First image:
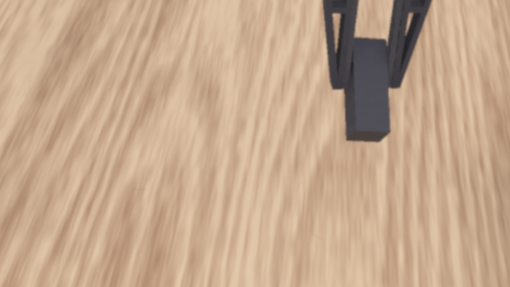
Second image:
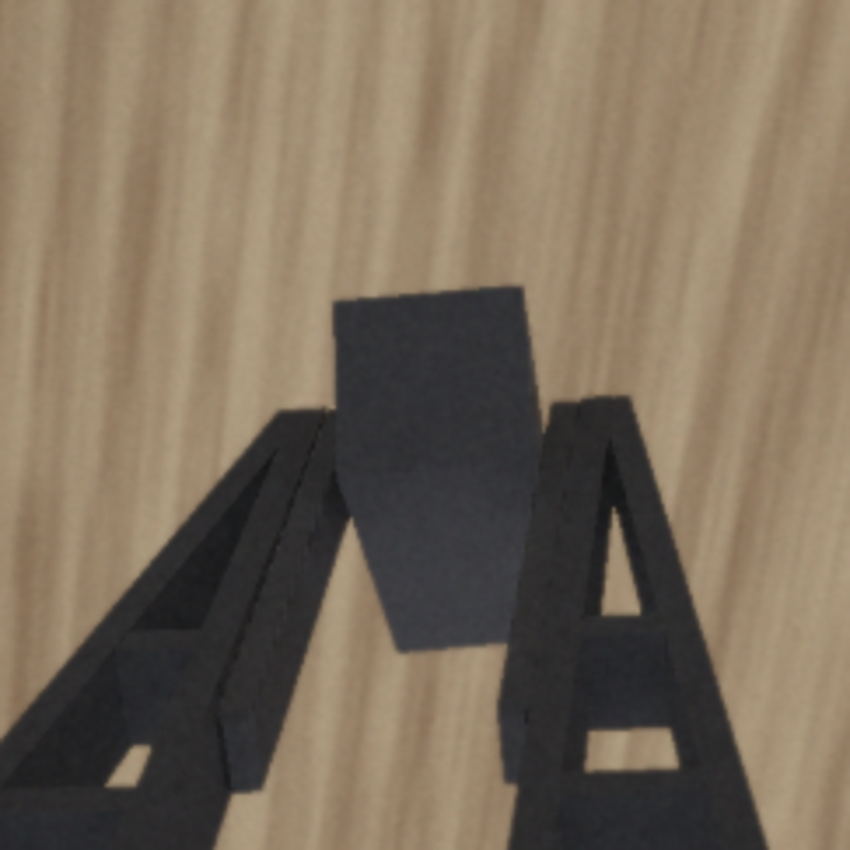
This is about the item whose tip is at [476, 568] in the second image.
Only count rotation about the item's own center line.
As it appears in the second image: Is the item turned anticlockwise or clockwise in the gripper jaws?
Anticlockwise

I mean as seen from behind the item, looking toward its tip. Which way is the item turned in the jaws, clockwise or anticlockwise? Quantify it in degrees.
Anticlockwise, 4 degrees
